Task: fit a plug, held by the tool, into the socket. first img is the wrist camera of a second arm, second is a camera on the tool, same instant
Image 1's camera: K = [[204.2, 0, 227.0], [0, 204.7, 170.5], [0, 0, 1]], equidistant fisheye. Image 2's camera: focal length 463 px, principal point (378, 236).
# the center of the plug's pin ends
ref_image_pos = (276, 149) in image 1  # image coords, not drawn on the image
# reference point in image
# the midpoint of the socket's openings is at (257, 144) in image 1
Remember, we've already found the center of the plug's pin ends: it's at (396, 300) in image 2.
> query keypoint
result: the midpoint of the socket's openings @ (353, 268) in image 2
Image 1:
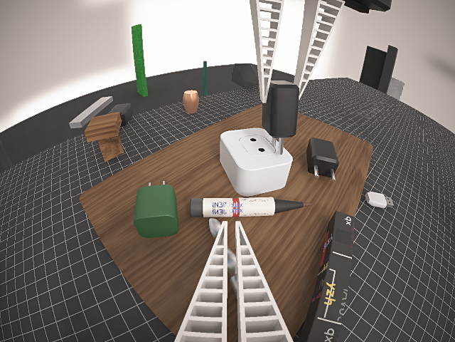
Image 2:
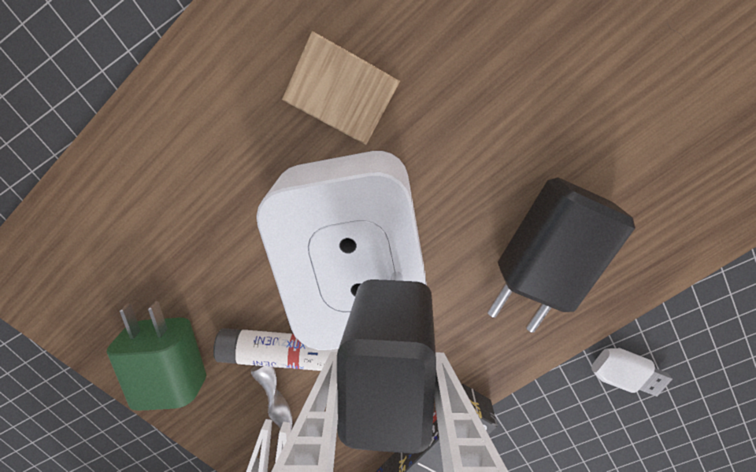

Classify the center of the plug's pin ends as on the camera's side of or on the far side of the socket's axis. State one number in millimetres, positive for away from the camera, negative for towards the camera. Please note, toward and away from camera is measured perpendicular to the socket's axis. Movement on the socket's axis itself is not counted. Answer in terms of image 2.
11.5
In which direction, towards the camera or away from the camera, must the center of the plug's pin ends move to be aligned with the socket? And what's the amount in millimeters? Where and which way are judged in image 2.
towards, 11.5 mm
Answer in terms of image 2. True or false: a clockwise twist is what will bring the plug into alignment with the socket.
False
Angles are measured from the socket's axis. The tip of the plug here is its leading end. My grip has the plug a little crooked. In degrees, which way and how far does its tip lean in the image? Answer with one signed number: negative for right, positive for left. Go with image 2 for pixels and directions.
-4°
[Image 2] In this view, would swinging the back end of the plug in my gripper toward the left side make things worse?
Yes
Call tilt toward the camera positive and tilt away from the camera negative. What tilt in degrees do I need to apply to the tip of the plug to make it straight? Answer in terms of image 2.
+8°
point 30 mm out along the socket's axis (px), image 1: (261, 116)
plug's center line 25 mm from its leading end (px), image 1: (278, 124)
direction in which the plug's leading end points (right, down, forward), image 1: [0.04, 0.85, 0.52]
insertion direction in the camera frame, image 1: [-0.04, 0.77, 0.63]
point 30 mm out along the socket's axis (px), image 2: (346, 314)
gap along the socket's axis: 1.7 mm
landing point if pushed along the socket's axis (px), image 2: (396, 297)
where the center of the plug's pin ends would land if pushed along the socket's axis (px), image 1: (276, 151)
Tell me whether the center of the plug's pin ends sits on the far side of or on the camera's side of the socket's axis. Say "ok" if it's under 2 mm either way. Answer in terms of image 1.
camera's side
